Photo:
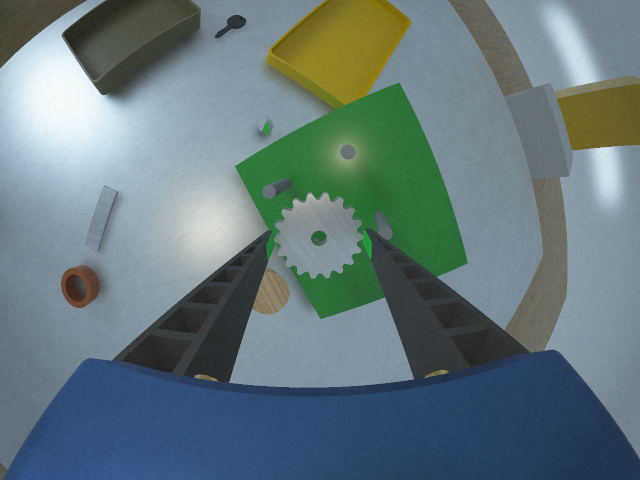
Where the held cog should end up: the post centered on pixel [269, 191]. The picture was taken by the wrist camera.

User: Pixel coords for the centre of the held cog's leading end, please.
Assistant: x=318, y=234
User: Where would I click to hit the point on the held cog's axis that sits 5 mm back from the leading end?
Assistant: x=318, y=236
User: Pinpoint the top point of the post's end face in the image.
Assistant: x=268, y=184
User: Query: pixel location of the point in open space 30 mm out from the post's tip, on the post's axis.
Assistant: x=251, y=200
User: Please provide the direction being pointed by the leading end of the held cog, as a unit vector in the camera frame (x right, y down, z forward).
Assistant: [-0.04, -0.32, 0.95]
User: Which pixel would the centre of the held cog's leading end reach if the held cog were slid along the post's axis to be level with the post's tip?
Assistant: x=320, y=230
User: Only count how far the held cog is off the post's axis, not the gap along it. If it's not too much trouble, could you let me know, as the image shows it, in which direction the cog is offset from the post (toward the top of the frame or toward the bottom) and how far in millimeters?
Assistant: Toward the bottom of the frame, 26.4 mm
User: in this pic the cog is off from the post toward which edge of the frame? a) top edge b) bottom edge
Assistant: b
